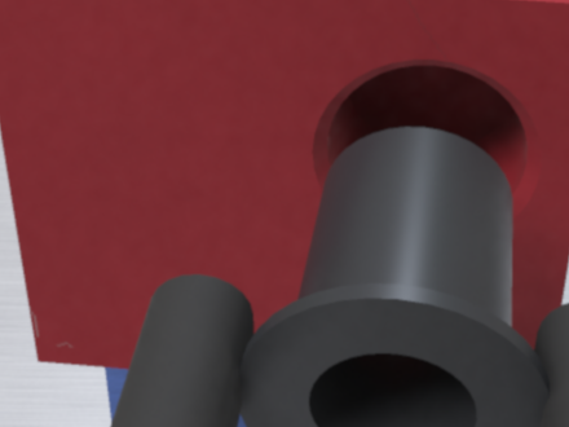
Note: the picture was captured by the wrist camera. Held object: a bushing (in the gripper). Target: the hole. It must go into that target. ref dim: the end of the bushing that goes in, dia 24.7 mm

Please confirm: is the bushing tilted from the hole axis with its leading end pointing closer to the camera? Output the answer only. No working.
yes

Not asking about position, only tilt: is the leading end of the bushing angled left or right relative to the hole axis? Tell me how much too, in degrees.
2 degrees right

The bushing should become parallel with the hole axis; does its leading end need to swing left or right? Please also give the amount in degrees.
2 degrees left

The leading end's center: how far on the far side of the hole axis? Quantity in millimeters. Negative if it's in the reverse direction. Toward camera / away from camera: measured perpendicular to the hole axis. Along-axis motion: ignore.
-2.7

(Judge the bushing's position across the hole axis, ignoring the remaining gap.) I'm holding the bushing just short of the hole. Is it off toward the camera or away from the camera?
It's off toward the camera.

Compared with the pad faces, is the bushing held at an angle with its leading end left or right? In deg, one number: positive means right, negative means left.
3

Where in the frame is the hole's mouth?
(426, 160)

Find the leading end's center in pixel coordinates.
(417, 203)

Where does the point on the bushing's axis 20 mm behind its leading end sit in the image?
(403, 317)

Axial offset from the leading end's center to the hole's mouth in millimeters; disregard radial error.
14.1 mm

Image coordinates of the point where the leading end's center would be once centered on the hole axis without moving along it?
(421, 220)

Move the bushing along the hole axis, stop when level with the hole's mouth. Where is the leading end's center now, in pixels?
(422, 143)
